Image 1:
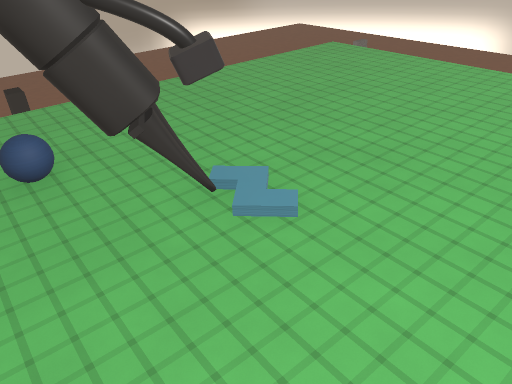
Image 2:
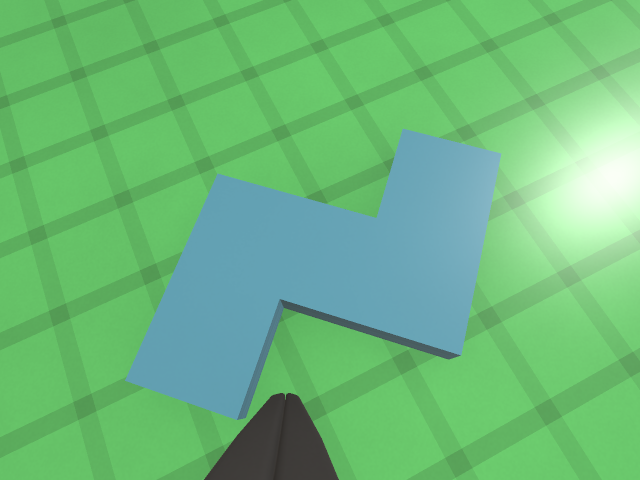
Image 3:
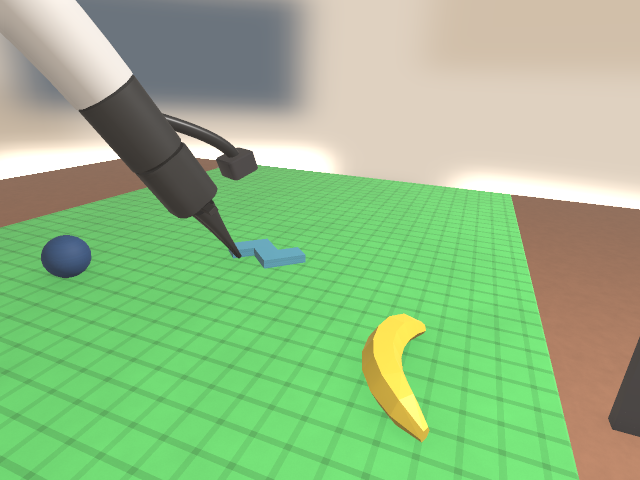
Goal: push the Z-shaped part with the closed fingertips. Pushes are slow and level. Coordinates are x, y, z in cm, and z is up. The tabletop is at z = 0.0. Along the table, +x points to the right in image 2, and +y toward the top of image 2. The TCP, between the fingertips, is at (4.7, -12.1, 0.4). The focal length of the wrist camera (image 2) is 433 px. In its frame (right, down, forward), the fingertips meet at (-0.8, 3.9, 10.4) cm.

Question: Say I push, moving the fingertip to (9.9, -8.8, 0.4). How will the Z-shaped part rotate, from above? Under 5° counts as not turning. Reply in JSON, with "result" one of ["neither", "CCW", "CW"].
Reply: {"result": "CCW"}

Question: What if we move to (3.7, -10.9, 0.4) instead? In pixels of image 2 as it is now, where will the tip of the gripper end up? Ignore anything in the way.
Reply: (246, 349)

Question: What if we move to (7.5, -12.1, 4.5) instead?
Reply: (441, 401)

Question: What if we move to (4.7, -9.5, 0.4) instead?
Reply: (288, 294)

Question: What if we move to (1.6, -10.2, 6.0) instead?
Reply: (21, 246)

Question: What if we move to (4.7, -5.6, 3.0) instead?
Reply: (283, 105)

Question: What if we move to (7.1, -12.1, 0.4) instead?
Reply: (384, 401)
